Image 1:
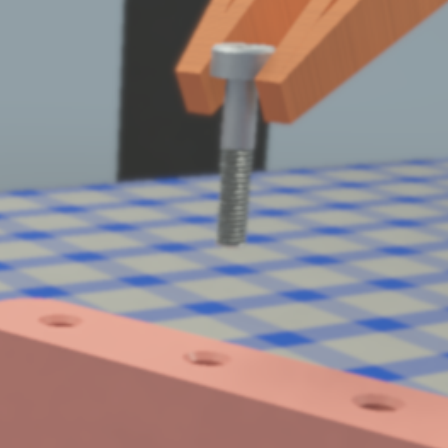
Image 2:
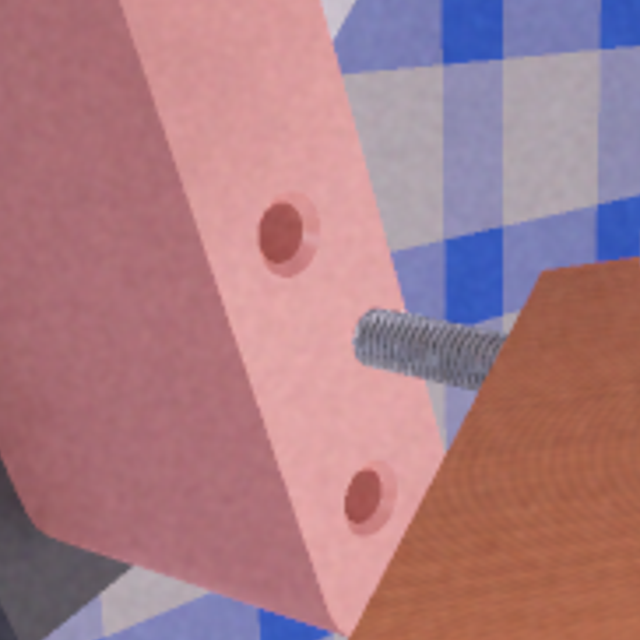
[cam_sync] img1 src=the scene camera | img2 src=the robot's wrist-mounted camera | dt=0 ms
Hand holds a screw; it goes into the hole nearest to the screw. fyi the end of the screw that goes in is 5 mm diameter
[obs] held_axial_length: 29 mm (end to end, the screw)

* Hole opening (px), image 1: (207,358)
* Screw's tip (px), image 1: (230,244)
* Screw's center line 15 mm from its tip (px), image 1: (237,144)
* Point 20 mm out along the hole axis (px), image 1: (216,226)
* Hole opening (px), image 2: (289,234)
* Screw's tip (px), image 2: (371,337)
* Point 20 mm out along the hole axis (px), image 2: (468,265)
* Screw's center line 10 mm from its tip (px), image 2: (469,357)
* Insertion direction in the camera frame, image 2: [-0.84, -0.18, 0.51]
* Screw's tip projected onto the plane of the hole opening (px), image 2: (233,307)
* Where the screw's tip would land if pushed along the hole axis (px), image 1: (223,343)
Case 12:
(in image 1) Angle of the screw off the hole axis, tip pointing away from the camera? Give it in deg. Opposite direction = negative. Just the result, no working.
0
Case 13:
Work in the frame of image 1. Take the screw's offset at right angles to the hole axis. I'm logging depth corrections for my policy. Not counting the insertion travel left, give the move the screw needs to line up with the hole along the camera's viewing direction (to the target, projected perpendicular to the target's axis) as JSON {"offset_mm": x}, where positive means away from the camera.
{"offset_mm": -8.4}
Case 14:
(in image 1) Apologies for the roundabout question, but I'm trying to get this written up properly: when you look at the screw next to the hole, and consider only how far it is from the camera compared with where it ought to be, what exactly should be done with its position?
Move it closer to the camera
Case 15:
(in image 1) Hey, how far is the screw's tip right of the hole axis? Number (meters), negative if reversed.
+0.0023
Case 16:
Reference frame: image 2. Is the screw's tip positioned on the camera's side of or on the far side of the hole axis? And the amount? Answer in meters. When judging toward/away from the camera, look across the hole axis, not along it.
0.0050 m to the camera's side
